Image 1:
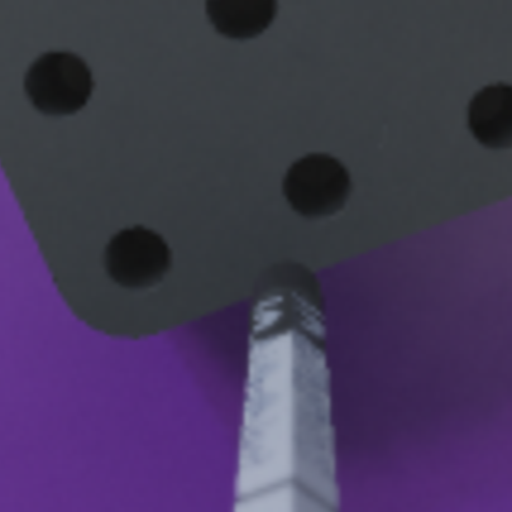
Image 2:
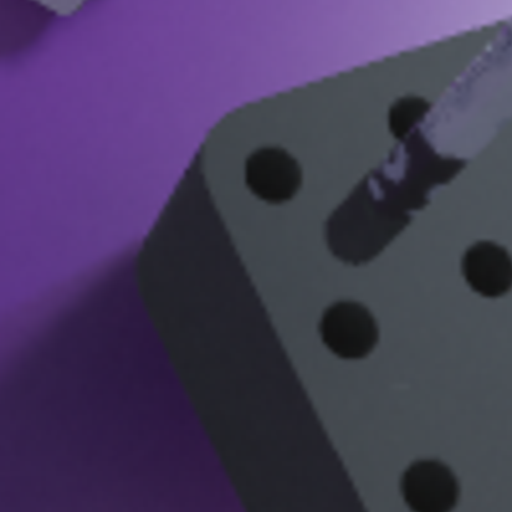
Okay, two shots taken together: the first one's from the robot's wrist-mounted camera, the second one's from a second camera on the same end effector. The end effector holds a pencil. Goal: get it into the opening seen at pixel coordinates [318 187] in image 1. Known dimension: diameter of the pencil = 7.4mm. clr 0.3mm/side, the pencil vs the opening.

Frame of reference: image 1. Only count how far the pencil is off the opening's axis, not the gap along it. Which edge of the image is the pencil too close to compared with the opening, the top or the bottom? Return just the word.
bottom
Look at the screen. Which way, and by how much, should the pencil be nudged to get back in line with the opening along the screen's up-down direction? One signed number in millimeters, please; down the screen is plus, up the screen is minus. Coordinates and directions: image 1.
-7.8 mm
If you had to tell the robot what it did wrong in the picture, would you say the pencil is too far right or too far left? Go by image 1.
I'd say it's too far left.
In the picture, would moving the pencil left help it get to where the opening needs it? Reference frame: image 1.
No
